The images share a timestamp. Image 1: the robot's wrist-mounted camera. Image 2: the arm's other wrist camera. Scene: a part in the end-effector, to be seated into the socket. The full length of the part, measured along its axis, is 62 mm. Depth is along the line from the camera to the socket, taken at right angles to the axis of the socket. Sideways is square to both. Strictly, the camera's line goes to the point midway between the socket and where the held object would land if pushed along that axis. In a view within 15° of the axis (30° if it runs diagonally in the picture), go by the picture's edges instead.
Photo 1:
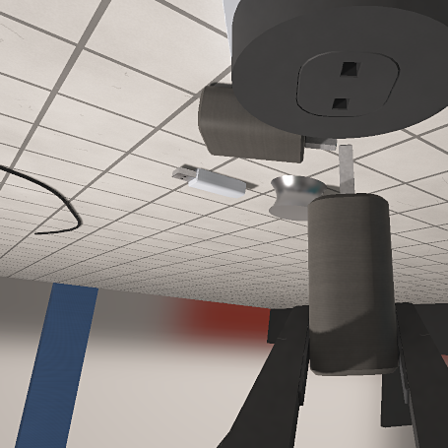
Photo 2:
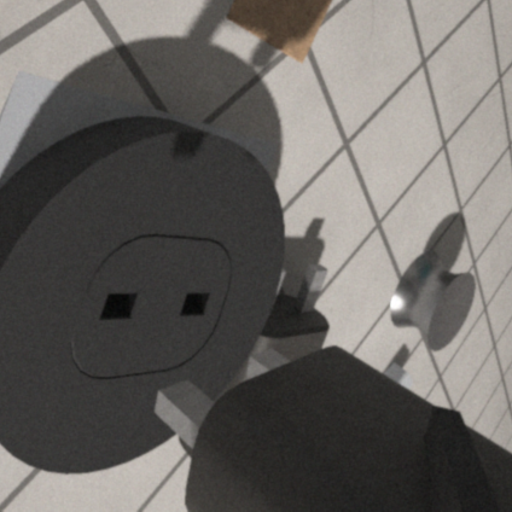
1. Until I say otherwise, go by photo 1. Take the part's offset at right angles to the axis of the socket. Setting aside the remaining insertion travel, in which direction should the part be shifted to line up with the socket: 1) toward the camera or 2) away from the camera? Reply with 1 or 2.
2
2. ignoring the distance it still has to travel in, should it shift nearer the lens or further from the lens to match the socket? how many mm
further from the lens, 6 mm
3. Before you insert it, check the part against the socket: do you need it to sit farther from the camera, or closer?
Farther
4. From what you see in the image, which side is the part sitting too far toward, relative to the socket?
The left
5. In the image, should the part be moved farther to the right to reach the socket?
Yes
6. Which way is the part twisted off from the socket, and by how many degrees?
Counterclockwise, 11°
